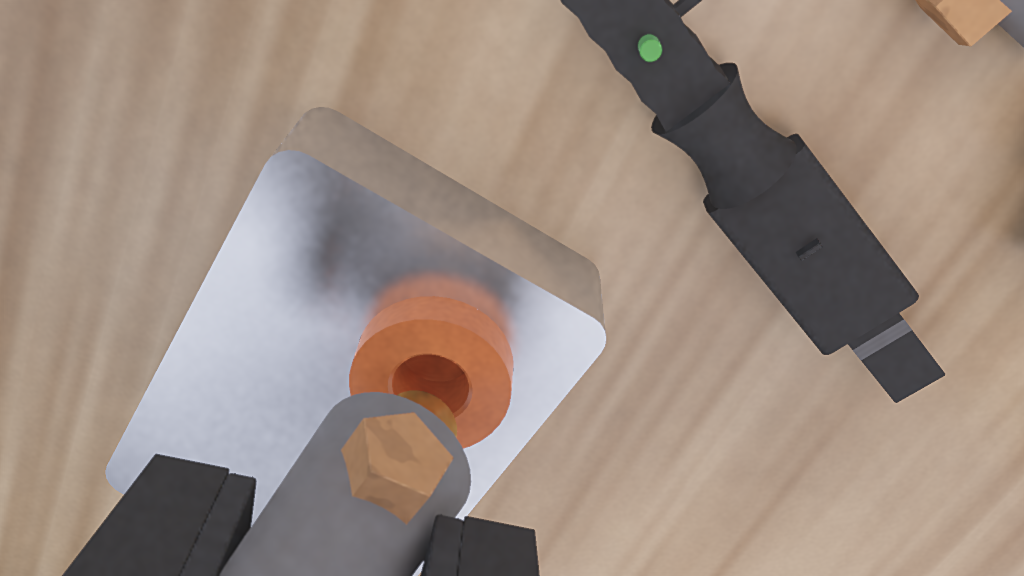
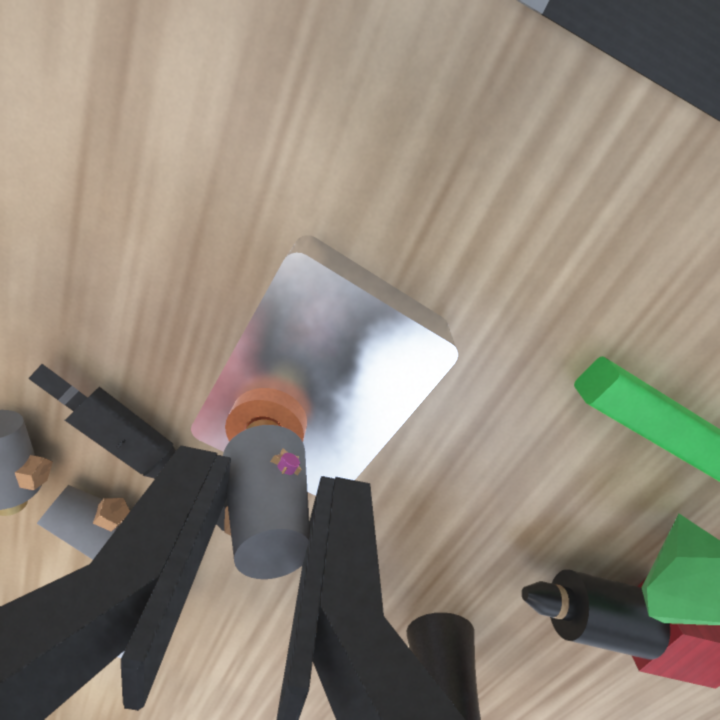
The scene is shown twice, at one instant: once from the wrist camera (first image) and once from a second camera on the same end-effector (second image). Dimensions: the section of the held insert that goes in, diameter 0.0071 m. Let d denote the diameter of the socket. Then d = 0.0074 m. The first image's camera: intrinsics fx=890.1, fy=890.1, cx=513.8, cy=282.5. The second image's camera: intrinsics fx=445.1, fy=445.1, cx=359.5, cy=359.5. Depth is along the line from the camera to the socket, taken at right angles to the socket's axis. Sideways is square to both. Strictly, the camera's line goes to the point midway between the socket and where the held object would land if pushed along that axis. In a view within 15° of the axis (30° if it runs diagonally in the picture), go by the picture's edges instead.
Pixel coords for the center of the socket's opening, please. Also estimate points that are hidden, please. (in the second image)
(264, 432)
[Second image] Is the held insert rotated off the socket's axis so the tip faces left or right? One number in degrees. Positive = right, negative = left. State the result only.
-15.5
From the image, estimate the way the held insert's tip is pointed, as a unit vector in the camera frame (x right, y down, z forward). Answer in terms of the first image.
[0.31, -0.43, 0.85]
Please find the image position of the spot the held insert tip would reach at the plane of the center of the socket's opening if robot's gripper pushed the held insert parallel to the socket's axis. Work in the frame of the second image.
(265, 425)
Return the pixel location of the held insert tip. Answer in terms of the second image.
(262, 433)
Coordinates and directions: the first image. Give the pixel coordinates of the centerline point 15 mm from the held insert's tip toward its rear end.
(348, 526)
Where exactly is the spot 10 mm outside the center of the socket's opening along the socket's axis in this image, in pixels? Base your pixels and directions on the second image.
(251, 468)
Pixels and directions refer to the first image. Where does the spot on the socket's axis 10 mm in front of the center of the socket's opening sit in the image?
(416, 457)
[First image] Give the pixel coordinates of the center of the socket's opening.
(430, 389)
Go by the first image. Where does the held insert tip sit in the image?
(423, 421)
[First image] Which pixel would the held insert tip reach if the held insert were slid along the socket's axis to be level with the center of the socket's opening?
(426, 404)
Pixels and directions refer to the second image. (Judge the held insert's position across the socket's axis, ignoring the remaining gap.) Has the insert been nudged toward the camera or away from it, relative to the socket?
Toward it
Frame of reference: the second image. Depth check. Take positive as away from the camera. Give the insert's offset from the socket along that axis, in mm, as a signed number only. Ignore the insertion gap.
-1.8
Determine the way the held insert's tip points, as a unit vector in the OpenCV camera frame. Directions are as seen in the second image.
[-0.24, -0.50, 0.83]
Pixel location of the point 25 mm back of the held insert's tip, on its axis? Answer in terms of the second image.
(272, 546)
